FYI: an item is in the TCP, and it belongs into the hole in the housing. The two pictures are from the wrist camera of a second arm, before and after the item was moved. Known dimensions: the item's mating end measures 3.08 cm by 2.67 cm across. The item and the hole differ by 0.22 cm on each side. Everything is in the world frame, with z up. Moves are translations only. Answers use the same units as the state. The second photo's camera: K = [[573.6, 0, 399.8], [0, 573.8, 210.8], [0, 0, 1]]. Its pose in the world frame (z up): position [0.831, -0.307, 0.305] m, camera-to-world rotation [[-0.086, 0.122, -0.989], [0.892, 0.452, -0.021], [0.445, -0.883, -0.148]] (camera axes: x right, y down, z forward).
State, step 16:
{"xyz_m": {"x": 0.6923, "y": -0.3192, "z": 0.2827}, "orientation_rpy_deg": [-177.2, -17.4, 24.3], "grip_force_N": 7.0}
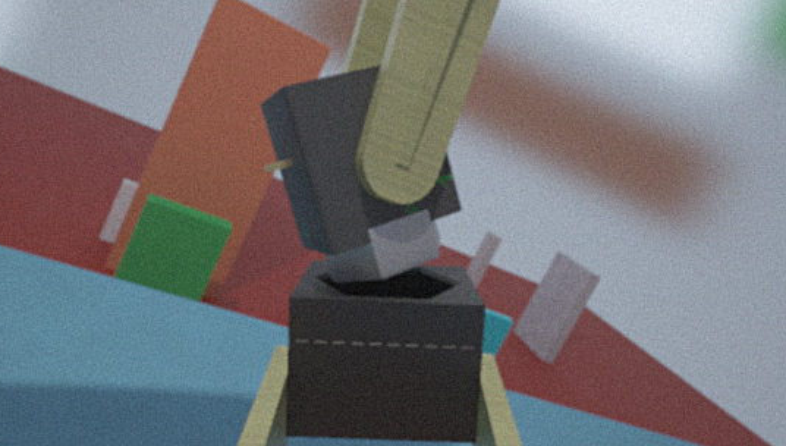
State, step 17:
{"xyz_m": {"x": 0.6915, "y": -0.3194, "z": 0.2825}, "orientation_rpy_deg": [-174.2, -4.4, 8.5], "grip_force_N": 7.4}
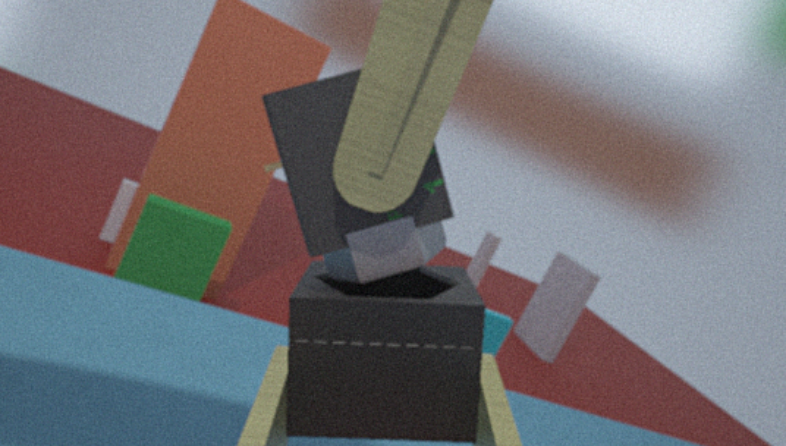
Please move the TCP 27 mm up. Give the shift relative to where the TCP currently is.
{"x": 0.0000, "y": 0.0000, "z": 0.0270}
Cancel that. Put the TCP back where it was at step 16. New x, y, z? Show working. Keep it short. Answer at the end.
Now at {"x": 0.6915, "y": -0.3194, "z": 0.2825}
Move by {"x": 0.0008, "y": 0.0002, "z": 0.0002}
x: 0.6915 + 0.0008 = 0.6923
y: -0.3194 + 0.0002 = -0.3192
z: 0.2825 + 0.0002 = 0.2827
Final answer: {"x": 0.6923, "y": -0.3192, "z": 0.2827}
